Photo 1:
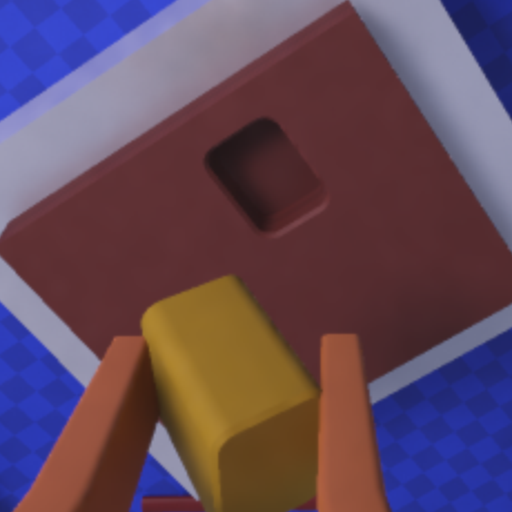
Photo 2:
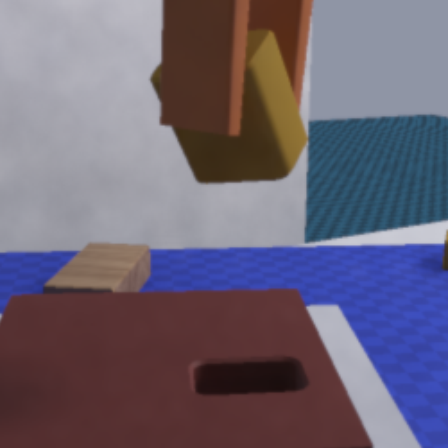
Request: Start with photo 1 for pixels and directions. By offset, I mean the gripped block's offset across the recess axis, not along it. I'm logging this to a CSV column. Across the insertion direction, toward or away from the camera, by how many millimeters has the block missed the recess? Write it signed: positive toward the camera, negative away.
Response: -7

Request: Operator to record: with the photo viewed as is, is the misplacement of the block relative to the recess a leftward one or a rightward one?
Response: Leftward

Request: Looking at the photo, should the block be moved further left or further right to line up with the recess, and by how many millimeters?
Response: Further right, 13 mm

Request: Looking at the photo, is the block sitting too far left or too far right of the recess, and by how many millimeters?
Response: Too far left, 13 mm

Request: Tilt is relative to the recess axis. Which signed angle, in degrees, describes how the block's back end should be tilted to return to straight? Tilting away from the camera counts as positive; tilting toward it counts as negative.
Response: -8°

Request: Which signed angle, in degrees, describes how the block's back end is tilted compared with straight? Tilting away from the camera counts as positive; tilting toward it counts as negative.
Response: +8°

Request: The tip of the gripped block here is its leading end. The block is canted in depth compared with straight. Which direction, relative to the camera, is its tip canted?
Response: Toward the camera

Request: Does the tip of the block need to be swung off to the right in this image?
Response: Yes.

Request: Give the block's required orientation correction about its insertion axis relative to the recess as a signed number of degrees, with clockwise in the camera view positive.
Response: -31°

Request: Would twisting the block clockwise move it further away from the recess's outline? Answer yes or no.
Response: Yes

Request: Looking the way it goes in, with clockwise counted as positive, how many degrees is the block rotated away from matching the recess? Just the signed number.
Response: +31
